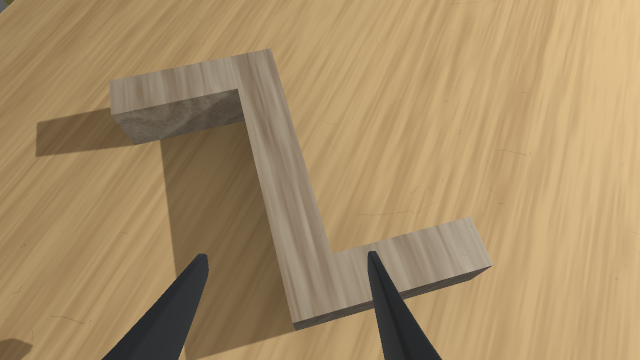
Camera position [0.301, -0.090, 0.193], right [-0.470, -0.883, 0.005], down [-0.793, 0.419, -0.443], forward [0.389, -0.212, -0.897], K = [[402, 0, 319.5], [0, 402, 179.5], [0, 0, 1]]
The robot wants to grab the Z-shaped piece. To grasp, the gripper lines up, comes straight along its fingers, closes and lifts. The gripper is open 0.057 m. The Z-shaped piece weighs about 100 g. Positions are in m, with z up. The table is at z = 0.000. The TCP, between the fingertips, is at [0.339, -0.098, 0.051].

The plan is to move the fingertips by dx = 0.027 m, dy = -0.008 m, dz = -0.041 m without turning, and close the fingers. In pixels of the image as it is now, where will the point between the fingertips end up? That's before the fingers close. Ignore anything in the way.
[284, 226]

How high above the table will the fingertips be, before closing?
0.010 m

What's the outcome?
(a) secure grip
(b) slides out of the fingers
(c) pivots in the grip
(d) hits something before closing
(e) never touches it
d
